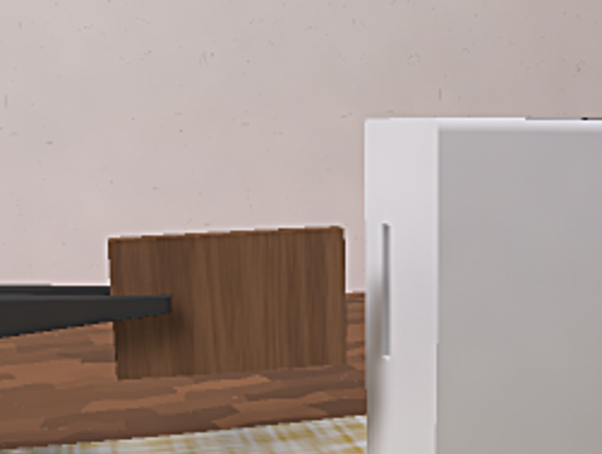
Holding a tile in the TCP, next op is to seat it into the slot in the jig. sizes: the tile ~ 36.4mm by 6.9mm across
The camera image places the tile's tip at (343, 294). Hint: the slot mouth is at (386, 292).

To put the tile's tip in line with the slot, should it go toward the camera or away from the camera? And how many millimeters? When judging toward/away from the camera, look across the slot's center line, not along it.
Unclear from this view: somewhere between 4.0 mm toward and 7.0 mm away. A closer look or another angle would help.
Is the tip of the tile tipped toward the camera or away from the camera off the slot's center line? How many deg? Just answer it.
0 degrees
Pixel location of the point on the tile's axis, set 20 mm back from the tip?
(269, 299)
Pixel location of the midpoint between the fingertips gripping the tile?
(170, 300)
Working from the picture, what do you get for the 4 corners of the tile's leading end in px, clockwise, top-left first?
(339, 226), (344, 228), (347, 363), (341, 357)
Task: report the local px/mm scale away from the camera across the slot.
1.0
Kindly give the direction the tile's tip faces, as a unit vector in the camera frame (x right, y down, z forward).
[0.97, -0.06, 0.22]
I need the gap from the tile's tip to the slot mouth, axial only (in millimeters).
11.9 mm
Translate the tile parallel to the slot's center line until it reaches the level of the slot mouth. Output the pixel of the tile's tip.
(385, 292)
